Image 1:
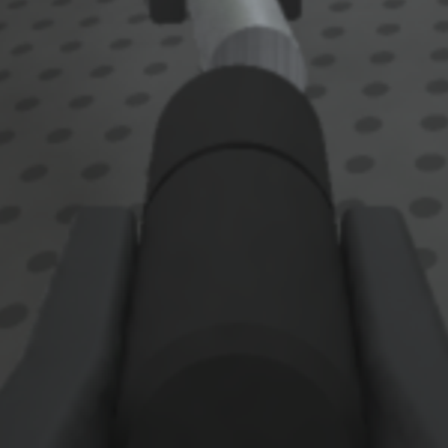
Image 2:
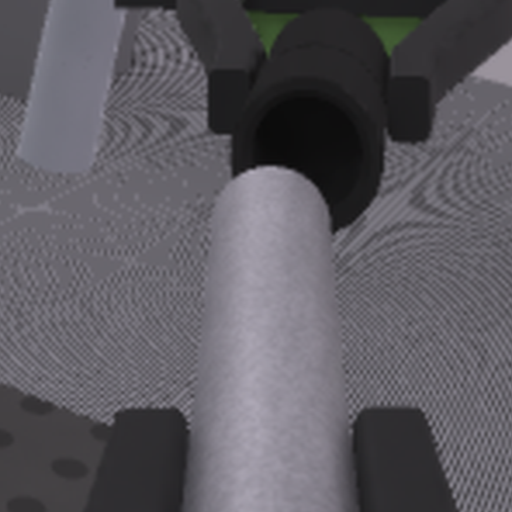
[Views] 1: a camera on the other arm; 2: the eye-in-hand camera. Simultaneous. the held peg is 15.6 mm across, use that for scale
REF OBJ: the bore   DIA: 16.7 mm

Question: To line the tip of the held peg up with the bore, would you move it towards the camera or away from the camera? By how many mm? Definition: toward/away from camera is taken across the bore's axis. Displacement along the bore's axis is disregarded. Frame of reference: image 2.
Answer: Towards, 2 mm
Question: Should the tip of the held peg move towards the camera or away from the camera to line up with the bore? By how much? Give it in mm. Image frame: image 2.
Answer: Towards, 2 mm
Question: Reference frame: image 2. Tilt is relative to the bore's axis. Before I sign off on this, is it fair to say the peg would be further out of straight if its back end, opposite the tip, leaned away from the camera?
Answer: Yes
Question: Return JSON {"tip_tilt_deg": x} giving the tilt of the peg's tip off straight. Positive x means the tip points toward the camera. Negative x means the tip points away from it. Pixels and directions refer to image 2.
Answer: {"tip_tilt_deg": 3}
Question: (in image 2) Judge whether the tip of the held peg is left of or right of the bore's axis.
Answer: Left
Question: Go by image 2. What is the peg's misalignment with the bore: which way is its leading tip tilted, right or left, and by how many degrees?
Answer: Left, 7 degrees
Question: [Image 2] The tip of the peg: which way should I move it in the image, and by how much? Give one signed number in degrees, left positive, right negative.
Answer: -7°
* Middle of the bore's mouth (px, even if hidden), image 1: [238, 149]
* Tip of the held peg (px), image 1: [256, 77]
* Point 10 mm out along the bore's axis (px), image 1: [238, 112]
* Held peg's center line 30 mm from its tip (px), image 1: [236, 16]
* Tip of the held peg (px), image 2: [270, 227]
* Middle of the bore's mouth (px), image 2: [306, 156]
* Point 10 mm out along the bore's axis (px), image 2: [300, 178]
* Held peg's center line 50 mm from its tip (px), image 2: [270, 469]
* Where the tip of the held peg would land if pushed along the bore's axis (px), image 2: [288, 167]
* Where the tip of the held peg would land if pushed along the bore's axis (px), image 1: [259, 161]
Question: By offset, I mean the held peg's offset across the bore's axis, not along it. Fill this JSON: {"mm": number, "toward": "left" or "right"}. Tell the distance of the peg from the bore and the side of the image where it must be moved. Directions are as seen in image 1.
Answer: {"mm": 3, "toward": "left"}
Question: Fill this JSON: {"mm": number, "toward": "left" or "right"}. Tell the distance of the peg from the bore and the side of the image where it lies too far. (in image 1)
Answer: {"mm": 3, "toward": "right"}
